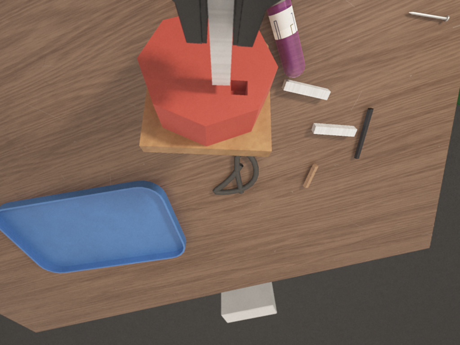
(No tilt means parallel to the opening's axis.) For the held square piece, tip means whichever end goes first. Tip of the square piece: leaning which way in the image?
Right
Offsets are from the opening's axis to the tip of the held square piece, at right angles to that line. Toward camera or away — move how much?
1.2 mm away from the camera.
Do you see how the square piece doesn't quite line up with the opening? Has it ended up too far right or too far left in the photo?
It's ended up too far left.
